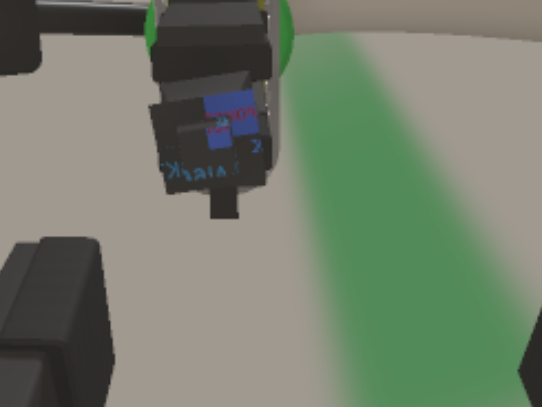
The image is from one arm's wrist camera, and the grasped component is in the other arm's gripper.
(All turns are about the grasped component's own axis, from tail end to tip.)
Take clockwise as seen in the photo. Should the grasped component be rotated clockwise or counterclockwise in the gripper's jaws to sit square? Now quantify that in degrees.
clockwise, 7.4°
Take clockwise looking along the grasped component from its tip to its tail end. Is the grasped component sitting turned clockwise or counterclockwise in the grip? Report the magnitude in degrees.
counterclockwise, 7.4°
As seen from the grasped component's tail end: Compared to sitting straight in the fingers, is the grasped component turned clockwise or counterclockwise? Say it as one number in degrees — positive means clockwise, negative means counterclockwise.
+7.4
